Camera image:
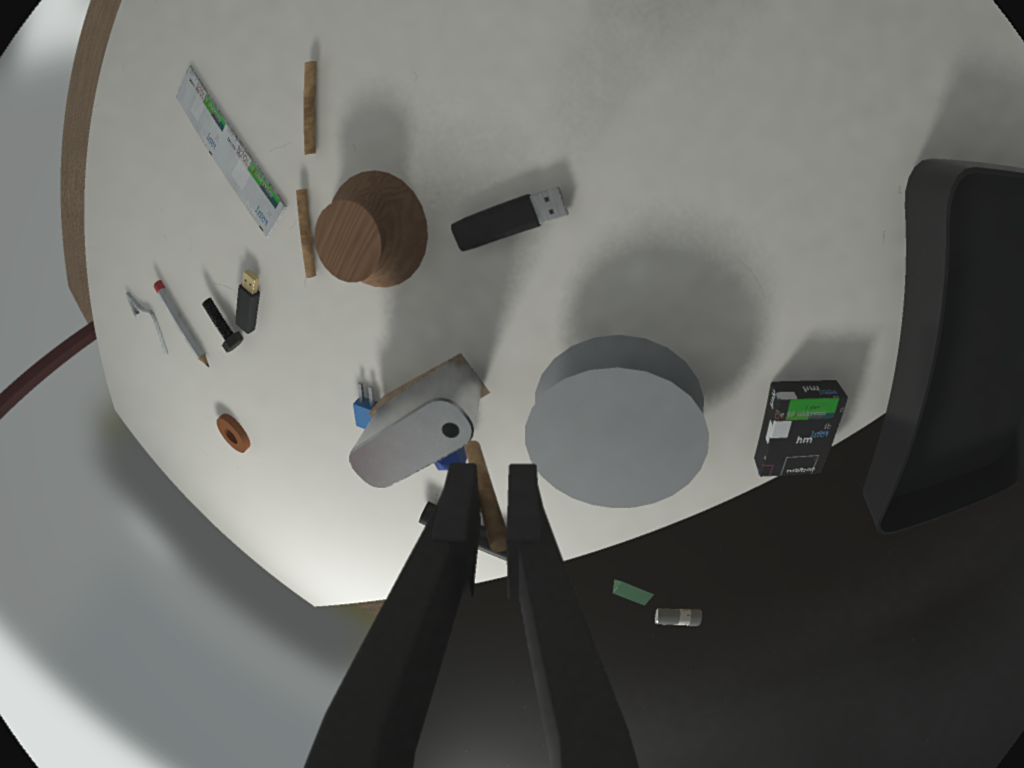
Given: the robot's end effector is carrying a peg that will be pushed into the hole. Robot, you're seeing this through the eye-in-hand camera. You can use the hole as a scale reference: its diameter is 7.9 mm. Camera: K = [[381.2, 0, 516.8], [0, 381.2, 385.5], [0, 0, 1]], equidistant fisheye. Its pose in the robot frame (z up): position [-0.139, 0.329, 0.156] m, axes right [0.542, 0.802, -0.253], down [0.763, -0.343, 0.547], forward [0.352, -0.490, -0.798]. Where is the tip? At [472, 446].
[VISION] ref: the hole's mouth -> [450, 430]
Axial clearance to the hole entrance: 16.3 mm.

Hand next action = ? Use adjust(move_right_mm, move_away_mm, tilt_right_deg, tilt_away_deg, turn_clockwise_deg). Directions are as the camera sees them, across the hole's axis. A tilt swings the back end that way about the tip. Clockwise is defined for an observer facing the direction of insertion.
adjust(-10.3, 5.4, -15, 1, 0)
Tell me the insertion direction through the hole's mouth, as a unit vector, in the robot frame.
[0.00, -0.30, -0.95]
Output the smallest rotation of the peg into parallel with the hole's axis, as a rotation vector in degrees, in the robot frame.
[11, -10, 3]
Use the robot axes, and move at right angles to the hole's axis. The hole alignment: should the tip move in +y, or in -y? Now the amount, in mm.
-y, 10 mm
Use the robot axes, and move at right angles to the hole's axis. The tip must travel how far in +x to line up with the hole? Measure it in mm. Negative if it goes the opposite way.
-4
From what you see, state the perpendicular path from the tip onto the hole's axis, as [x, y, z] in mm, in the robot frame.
[-4.0, -10.4, 3.3]
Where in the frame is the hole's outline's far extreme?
[449, 437]
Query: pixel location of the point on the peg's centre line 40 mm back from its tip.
[493, 521]
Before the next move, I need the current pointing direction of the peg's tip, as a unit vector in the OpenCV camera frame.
[-0.26, -0.45, 0.86]
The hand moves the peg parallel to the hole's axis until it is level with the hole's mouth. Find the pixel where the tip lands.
[476, 425]
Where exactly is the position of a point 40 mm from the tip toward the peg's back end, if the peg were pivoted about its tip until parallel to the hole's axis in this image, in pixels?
[459, 519]
